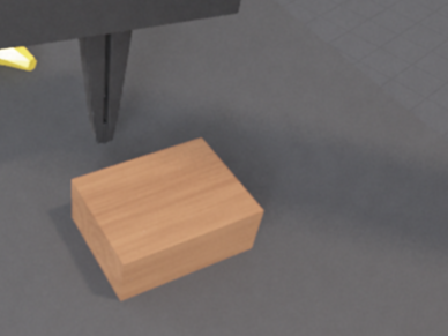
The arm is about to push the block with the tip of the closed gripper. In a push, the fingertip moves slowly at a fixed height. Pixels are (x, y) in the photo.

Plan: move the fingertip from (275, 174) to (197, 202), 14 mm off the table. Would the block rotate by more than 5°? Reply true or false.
false
